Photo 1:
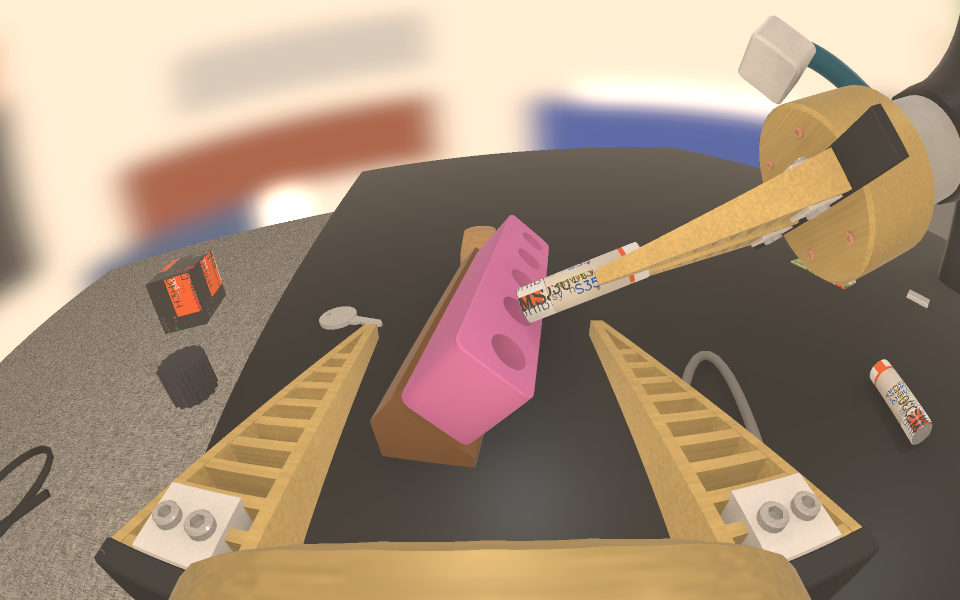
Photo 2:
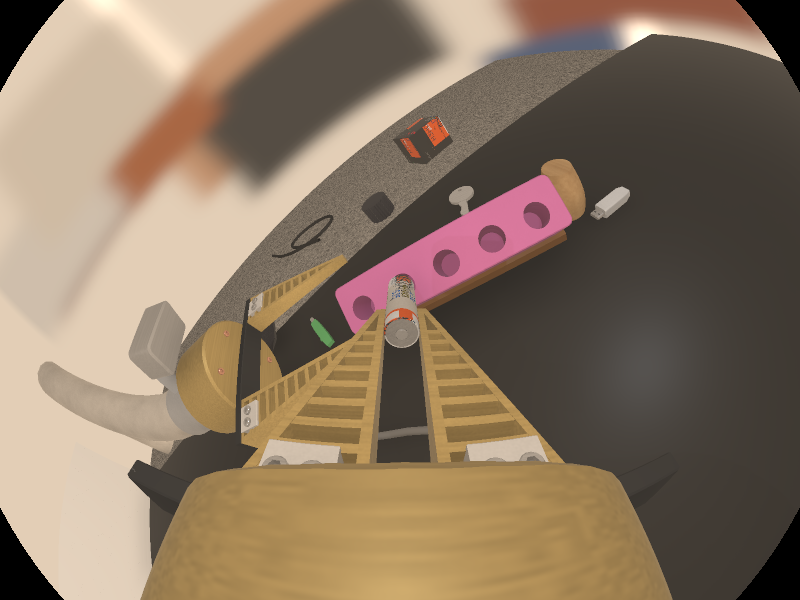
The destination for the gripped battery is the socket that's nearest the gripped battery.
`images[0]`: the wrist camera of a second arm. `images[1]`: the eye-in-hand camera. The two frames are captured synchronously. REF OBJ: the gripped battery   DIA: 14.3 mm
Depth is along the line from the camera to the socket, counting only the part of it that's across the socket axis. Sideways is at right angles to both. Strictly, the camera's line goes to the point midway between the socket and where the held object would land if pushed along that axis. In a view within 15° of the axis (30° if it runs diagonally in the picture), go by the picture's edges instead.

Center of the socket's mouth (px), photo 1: [518, 311]
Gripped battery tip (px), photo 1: [523, 306]
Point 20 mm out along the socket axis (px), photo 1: [552, 277]
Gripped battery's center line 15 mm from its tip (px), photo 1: [558, 292]
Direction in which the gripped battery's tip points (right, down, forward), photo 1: [-0.90, 0.36, 0.25]
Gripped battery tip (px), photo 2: [401, 286]
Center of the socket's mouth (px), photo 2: [402, 286]
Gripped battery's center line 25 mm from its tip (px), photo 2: [401, 306]
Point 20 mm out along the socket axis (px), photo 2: [390, 288]
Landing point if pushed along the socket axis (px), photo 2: [402, 286]
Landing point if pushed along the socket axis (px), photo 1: [517, 311]

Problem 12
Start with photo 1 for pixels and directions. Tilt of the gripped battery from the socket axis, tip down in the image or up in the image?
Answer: Up

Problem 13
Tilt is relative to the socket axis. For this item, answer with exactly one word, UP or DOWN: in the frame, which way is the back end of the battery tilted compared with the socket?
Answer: DOWN

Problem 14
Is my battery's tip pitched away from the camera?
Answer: No.

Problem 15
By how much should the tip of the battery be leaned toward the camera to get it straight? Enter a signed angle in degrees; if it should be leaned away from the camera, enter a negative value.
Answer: -14°
